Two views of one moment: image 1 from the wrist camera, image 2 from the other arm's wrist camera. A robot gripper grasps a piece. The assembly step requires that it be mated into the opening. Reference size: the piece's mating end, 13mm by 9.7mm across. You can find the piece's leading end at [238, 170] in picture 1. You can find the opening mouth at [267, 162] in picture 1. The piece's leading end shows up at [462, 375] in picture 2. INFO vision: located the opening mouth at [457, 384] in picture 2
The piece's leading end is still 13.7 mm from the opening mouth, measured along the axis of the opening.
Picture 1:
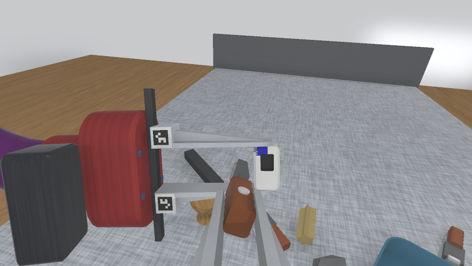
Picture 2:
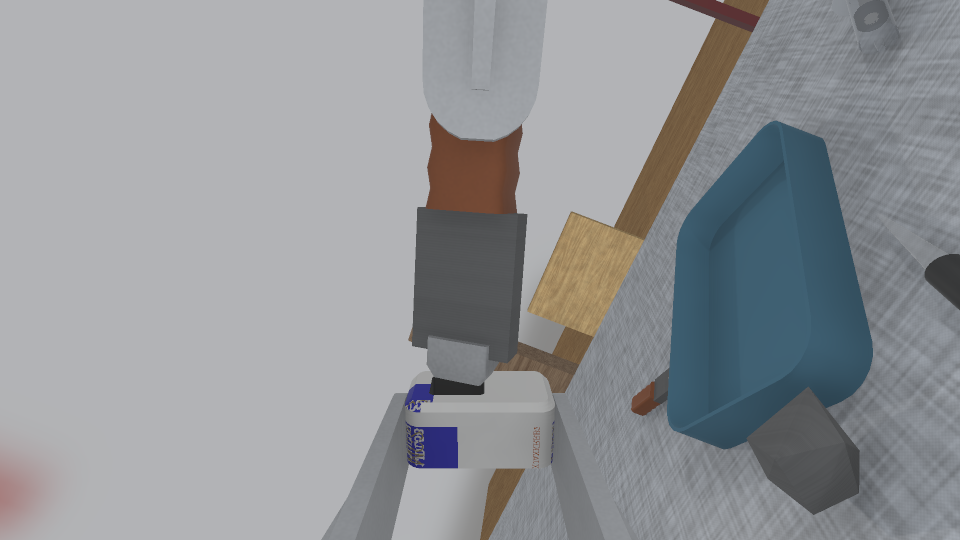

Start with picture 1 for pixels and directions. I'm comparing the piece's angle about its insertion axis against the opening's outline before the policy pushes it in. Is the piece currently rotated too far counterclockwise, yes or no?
No.
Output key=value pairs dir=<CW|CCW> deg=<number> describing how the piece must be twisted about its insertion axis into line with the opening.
dir=CCW deg=20
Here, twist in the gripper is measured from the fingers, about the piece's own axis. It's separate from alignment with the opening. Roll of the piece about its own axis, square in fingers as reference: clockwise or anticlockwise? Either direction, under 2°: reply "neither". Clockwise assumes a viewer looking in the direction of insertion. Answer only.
Clockwise
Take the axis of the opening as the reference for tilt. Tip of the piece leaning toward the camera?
Yes
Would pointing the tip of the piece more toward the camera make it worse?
Yes
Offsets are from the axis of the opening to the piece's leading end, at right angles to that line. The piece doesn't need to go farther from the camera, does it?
No, it doesn't.
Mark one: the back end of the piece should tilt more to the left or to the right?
left
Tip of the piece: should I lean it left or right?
Right.
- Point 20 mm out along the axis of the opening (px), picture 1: [268, 170]
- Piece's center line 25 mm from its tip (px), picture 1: [238, 183]
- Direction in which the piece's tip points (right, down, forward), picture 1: [0.00, -0.20, 0.98]
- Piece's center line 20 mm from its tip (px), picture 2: [468, 281]
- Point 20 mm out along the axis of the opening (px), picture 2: [456, 312]
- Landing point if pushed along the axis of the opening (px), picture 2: [463, 433]
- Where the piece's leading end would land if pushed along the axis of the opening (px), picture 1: [239, 165]
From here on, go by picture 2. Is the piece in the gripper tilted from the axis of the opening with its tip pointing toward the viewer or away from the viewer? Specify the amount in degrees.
5° toward
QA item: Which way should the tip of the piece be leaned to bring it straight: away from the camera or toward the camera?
The tip should be leaned 5° away from the camera.
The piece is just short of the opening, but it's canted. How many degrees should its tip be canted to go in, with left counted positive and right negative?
-4°
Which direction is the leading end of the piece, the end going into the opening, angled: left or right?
left
